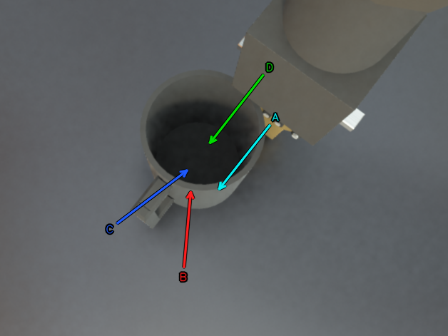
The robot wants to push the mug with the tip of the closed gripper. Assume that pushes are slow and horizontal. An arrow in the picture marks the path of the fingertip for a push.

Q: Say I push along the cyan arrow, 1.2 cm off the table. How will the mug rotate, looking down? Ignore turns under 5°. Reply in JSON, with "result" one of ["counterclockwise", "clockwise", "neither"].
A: {"result": "clockwise"}
